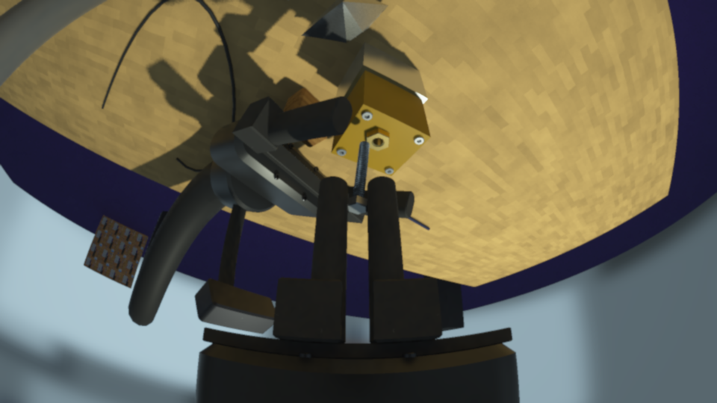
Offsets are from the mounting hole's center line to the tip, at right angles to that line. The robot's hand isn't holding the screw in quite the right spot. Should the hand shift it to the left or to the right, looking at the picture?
It should shift it to the right.
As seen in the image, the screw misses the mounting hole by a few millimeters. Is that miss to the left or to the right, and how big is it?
To the left, 8 mm
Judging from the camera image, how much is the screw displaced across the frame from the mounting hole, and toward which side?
8 mm toward the left
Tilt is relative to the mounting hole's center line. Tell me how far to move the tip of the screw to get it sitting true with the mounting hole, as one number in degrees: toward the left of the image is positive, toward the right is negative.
3.1°
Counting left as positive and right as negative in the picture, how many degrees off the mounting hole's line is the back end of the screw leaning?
3.1°
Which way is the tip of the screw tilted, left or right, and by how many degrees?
Right, 3.1 degrees
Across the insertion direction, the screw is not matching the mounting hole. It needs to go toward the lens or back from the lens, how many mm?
Back from the lens, 7 mm.
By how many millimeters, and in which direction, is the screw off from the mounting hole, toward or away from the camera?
7 mm toward the camera
